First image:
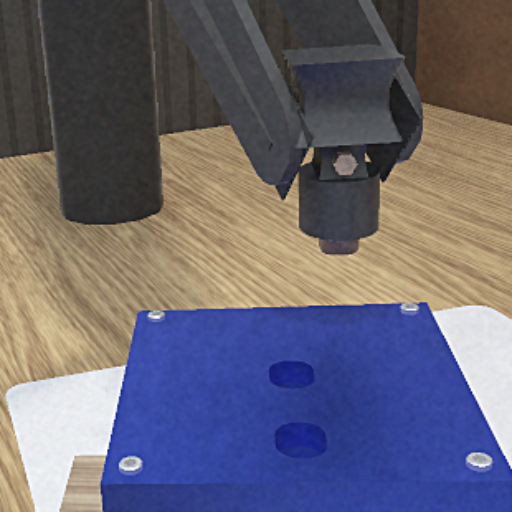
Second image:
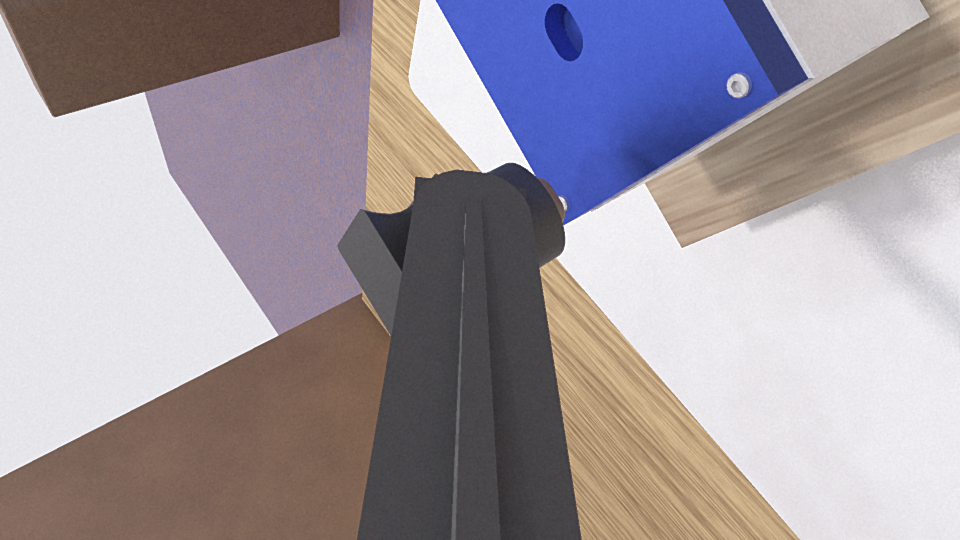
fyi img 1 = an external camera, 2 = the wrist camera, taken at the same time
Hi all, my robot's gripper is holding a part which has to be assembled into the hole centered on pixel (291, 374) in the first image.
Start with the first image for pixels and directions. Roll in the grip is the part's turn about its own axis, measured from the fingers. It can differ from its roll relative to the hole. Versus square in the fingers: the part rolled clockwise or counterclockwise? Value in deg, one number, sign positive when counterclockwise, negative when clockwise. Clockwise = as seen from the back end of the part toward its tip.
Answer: -23
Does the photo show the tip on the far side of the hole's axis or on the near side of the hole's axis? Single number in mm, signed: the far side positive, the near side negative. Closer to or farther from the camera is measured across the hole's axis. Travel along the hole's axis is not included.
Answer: 34.5
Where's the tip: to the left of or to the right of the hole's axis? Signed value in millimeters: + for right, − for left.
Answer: 11.0
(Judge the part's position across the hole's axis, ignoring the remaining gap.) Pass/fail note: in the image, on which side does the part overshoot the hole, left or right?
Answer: Right
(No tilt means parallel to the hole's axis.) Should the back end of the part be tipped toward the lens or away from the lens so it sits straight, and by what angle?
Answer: Toward the lens, 2°
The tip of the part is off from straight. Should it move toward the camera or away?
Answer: away
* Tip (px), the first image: [338, 247]
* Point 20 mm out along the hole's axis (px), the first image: [291, 294]
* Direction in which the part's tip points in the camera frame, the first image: [0.08, 0.93, 0.36]
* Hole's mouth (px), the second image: [563, 32]
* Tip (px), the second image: [547, 201]
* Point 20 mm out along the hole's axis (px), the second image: [500, 54]
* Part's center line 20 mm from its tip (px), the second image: [486, 235]
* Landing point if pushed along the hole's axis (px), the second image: [599, 174]
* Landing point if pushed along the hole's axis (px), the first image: [337, 314]
